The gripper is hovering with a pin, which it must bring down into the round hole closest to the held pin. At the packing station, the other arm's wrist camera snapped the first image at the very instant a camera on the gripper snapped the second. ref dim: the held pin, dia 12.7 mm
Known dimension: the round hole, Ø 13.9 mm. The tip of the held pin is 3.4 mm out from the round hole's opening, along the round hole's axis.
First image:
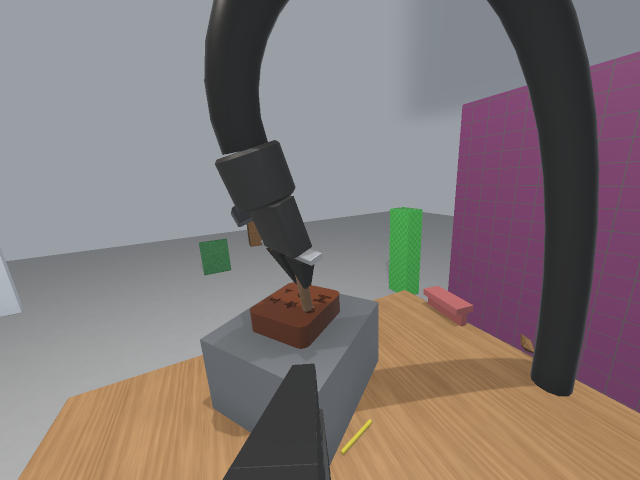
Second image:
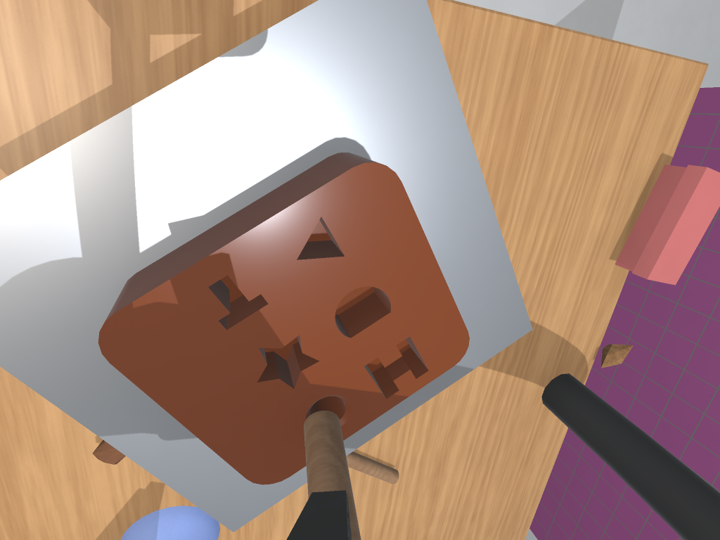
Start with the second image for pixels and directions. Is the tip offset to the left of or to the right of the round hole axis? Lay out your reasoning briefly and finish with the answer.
Tip at (321, 424), round hole at (328, 414)
Gap along the axis ≈ 3.4 mm
Pushed straight in, it lands at (319, 417)
Its miss has a component of 9.6 px to the left
Scale that way ≈ 2.85 px/mm
Offset = 9.6 / 2.85 = 3.4 mm
Answer: Left

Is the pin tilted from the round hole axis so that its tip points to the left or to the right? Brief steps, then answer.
Tip at (321, 424)
20 mm back along its center line: (328, 474)
If it were straight, that would be at (336, 472)
The difference has a component of 9.2 px to the left
At about 3.4 px/mm, that's 9.2 / 3.4 = 2.7 mm
Its rear end leans asin(2.7 / 20) = 8° that way, so its tip points to the right
Answer: Right

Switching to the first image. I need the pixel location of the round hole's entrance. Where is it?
(310, 309)

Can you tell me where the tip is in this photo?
(307, 308)

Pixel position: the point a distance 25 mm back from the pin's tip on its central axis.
(304, 290)

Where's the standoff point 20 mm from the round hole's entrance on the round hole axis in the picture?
(309, 294)

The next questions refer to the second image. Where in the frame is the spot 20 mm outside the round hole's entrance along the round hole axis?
(344, 459)

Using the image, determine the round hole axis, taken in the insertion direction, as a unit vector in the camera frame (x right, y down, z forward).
[-0.32, -0.37, 0.87]

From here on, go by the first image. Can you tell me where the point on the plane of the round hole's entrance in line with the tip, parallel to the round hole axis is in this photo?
(307, 310)
